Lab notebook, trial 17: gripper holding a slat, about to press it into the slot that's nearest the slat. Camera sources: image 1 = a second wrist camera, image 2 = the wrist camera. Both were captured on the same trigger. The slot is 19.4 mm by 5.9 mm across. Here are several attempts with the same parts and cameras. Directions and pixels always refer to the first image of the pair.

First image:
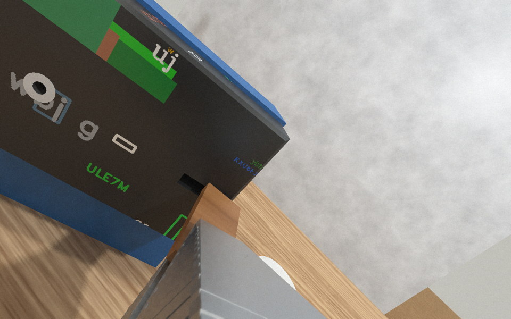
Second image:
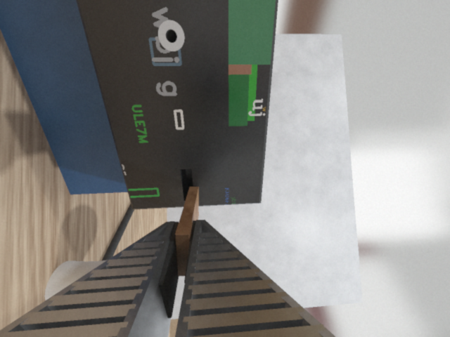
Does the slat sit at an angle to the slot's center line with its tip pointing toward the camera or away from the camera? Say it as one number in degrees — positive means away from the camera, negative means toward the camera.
2.4
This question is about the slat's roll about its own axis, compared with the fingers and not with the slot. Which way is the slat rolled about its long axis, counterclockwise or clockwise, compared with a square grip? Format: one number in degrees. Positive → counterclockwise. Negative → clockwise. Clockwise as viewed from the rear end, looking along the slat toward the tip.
-3.0
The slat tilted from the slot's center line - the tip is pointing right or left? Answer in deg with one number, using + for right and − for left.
5.5
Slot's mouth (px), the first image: (199, 190)
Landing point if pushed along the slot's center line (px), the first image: (222, 197)

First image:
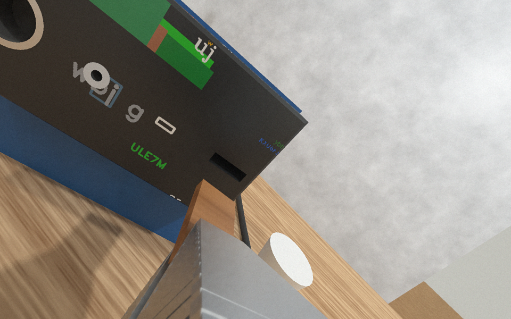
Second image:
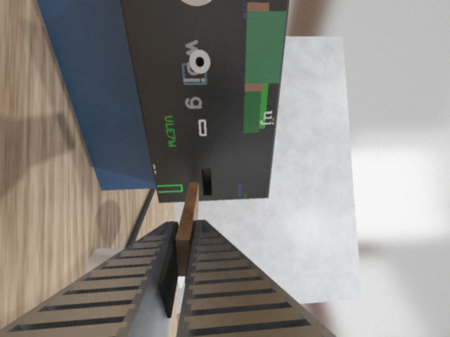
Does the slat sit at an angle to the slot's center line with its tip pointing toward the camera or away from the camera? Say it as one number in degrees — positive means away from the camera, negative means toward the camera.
-0.2
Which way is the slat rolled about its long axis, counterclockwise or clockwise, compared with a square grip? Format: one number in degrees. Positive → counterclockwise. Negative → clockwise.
-4.1
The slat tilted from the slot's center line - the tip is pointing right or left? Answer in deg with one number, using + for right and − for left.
0.1
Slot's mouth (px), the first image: (227, 167)
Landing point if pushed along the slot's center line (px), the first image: (220, 176)

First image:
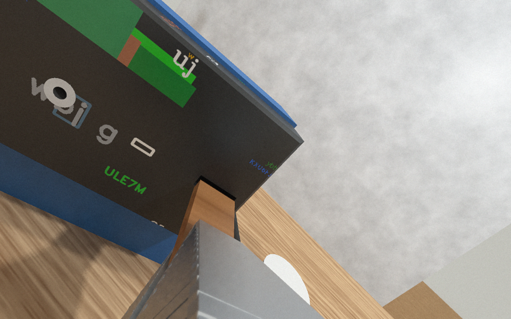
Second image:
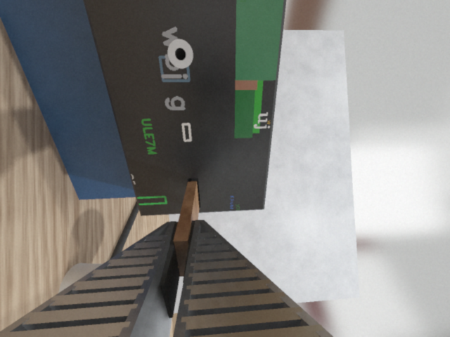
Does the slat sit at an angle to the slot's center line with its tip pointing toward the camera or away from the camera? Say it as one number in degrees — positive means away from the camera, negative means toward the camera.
0.0
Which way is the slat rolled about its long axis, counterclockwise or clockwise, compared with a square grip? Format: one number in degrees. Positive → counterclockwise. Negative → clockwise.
0.0
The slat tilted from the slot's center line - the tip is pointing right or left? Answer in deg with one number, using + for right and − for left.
0.0
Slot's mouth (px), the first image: (215, 191)
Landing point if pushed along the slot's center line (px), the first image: (215, 191)

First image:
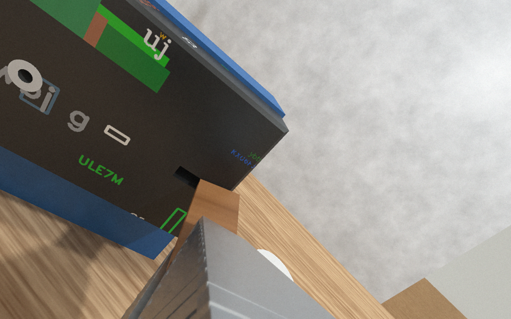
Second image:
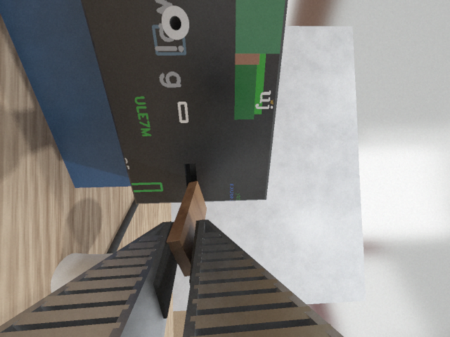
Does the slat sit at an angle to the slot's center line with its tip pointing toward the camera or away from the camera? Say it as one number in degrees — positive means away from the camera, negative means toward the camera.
-2.5
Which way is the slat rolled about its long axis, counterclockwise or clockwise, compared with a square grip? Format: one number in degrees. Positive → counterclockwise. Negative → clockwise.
12.9
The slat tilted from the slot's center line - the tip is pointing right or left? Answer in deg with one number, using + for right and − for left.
1.2
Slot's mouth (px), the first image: (196, 183)
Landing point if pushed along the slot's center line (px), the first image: (218, 190)
